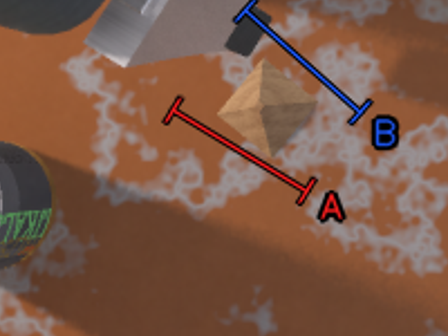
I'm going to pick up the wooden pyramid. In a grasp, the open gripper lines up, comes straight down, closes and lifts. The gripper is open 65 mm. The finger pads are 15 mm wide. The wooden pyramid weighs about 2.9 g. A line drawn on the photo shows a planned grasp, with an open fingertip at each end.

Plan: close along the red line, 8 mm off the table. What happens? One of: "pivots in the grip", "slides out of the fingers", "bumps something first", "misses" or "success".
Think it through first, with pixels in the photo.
Open fingertips: (173, 110) and (306, 191)
Way in: clear.
Between the pads: nothing. They close 4 mm short of it.
Answer: misses
